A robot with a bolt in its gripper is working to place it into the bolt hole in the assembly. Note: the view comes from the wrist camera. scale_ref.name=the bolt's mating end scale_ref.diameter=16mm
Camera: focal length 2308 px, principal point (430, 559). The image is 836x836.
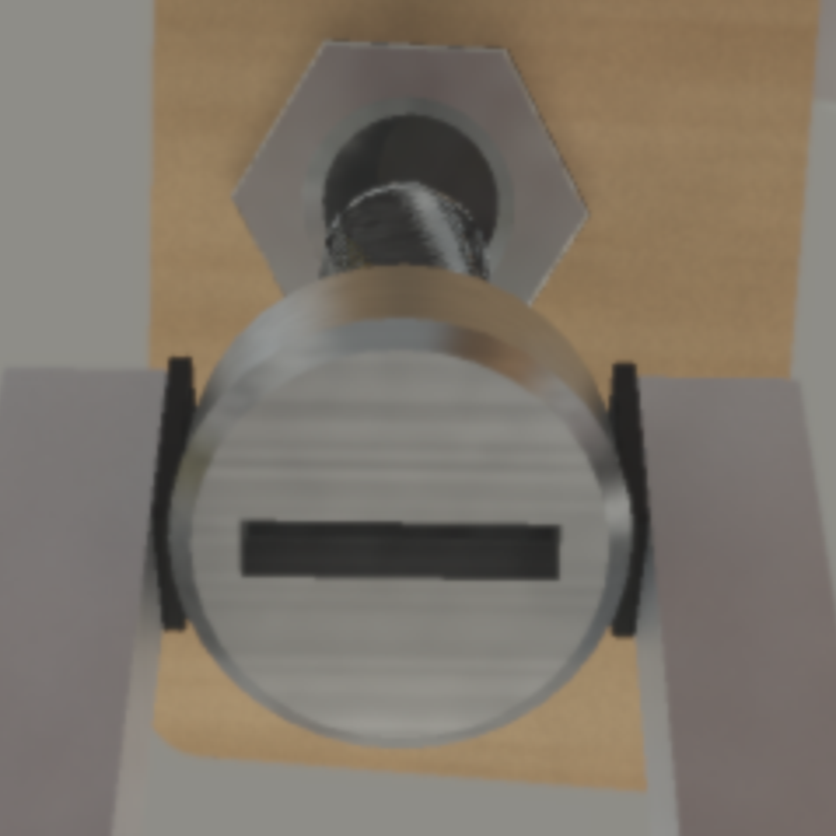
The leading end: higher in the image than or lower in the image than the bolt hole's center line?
Lower
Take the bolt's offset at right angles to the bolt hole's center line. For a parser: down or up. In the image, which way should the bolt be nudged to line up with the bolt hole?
up
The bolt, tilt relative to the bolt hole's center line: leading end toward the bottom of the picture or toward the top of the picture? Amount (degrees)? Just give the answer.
Up, 8 degrees
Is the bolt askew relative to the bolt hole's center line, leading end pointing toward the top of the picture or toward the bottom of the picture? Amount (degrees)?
Up, 8 degrees
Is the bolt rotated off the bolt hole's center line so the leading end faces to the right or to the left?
Left
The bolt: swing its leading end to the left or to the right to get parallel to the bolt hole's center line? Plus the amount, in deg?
Right, 7 degrees
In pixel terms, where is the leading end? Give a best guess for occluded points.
(404, 262)
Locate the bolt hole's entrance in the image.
(407, 206)
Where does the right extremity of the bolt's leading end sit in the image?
(480, 261)
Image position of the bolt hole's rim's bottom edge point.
(408, 295)
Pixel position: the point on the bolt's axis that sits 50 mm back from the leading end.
(401, 433)
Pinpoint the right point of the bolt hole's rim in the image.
(496, 206)
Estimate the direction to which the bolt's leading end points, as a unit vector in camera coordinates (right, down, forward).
[-0.01, -0.37, 0.93]
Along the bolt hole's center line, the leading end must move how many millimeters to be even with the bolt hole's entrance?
Unclear from nearly end-on: roughly 0 to 13 mm. A look from the side would settle it.
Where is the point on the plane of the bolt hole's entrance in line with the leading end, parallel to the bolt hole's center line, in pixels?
(412, 255)
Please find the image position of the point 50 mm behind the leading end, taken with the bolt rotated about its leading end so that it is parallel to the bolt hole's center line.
(317, 337)
